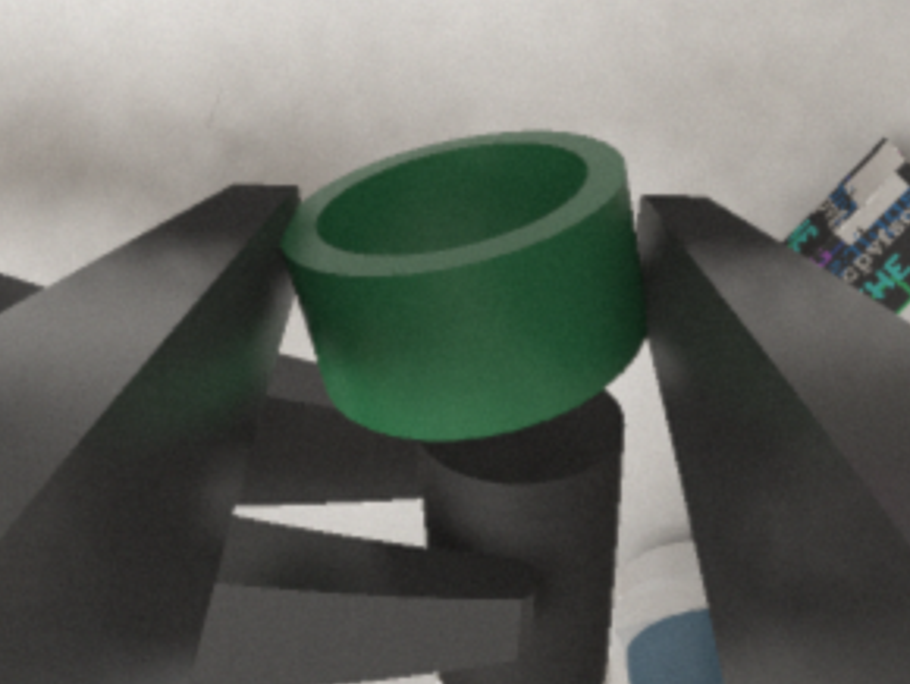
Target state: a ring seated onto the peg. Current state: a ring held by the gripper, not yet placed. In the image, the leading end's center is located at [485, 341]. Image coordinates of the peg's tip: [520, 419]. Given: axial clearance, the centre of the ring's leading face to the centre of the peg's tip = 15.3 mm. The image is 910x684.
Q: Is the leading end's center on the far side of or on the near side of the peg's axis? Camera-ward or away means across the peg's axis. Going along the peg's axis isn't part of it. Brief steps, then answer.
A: Leading end at [485, 341], peg at [520, 419]
Gap along the axis ≈ 15.3 mm
Pushed straight on, it lands at [488, 453]
Its miss has a component of 33.5 px to the near side
Scale that way ≈ 4.84 px/mm
Offset = 33.5 / 4.84 = 6.9 mm
Answer: near side
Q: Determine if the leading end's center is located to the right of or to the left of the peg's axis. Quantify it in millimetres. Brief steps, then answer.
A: Leading end at [485, 341], peg at [520, 419]
Gap along the axis ≈ 15.3 mm
Pushed straight on, it lands at [488, 453]
Its miss has a component of 32.2 px left
Scale that way ≈ 8.37 px/mm
Offset = 32.2 / 8.37 = 3.8 mm
Answer: left, 3.8 mm
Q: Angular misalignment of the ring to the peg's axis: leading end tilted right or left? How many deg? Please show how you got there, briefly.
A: Leading end at [485, 341]
10 mm back along its center line: [466, 260]
If it were straight, that would be at [482, 258]
The difference has a component of 16.3 px left
At about 9.63 px/mm, that's 16.3 / 9.63 = 1.7 mm
Its tail end leans asin(1.7 / 10) = 10° that way, so its leading end points right
Answer: right, 10°
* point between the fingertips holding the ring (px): [468, 231]
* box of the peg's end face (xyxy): [415, 365, 625, 484]
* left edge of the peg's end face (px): [415, 421]
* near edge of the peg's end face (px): [523, 484]
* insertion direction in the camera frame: [0.03, 0.95, 0.32]
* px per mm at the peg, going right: 8.1
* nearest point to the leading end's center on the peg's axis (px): [518, 310]
